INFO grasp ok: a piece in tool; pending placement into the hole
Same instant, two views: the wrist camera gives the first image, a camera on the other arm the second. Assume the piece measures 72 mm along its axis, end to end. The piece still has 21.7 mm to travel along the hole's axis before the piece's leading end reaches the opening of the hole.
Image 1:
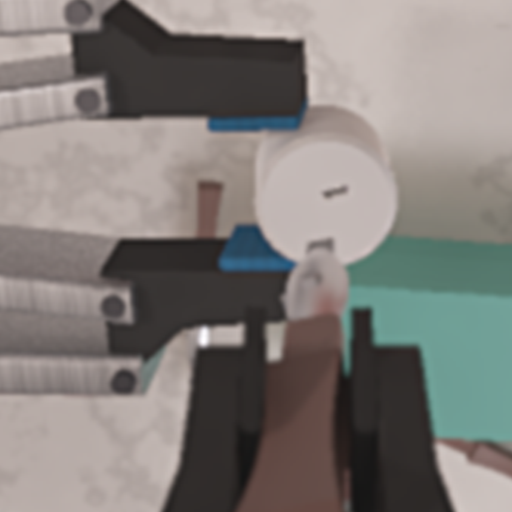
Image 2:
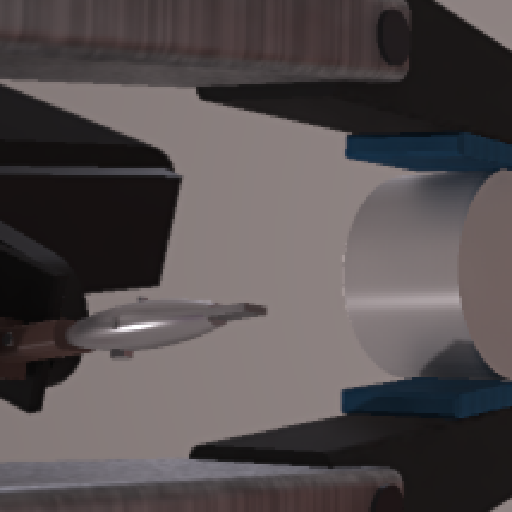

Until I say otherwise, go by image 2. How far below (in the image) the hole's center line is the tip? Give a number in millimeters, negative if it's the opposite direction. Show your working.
Tip at [255, 309], hole at [414, 292]
Gap along the axis ≈ 21.7 mm
Pushed straight in, it lands at [396, 306]
Its miss has a component of 13.5 px down in the image
Scale that way ≈ 8.7 px/mm
Offset = 13.5 / 8.7 = 1.6 mm
=> 1.6
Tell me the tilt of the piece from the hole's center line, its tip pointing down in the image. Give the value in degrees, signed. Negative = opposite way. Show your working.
Tip at [255, 309]
30 mm back along its center line: [78, 335]
If it were straight, that would be at [89, 312]
The difference has a component of 22.8 px down in the image
At about 7.56 px/mm, that's 22.8 / 7.56 = 3.0 mm
Its rear end leans asin(3.0 / 30) = 6° that way, so its tip points up in the image
=> -6
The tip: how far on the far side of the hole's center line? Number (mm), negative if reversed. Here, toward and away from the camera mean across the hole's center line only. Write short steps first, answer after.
Image 2: tip at [255, 309], hole at [414, 292]
Image 1: tip at [321, 243], hole at [335, 192]
Let g be the gap along the axis, d the offset away from image 2's camera, and s the offset downward in image 2
s ≈ 1.6 mm
In image 2 it looks 19.0 mm out along the axis: 0.78 g - 0.62 d = 19.0
In image 1 it looks -3.1 mm across the axis (right is positive): 1.0 d + 0.07 s = -3.1
Solving: g = 21.8 mm, d = -3.2 mm
=> -3.2
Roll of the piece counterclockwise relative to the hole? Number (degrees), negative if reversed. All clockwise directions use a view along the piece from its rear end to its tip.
-3
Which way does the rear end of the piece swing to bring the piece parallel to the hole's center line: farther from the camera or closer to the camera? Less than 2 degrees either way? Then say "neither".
Farther
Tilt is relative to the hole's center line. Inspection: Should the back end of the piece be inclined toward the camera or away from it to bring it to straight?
The back end should be inclined 4° away from the camera.
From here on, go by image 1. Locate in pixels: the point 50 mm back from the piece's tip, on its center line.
[308, 416]
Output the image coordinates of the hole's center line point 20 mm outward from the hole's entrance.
[343, 246]
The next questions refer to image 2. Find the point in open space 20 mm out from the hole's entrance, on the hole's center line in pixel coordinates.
[285, 295]
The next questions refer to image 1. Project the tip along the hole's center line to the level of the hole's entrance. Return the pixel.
[314, 185]
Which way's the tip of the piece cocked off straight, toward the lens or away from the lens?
Away
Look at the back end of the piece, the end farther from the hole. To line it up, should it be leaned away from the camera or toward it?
Away
